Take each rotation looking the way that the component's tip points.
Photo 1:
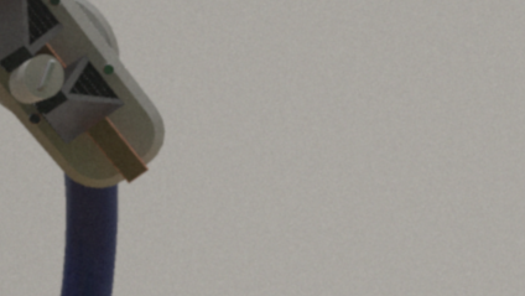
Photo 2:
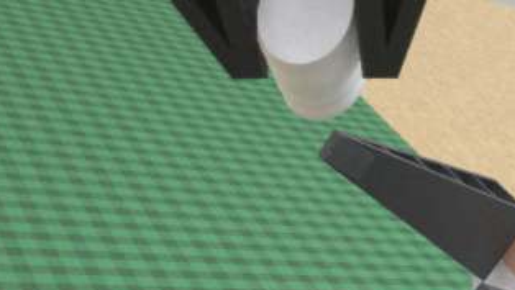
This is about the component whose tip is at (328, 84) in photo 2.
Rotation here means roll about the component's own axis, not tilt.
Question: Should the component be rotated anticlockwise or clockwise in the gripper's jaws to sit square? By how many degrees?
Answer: 31° anticlockwise
